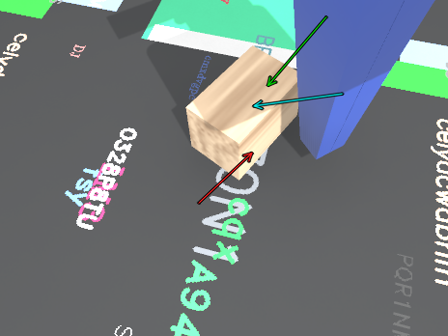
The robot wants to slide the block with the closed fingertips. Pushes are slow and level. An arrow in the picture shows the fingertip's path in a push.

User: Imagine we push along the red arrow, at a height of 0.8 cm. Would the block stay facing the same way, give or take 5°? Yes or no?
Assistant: No
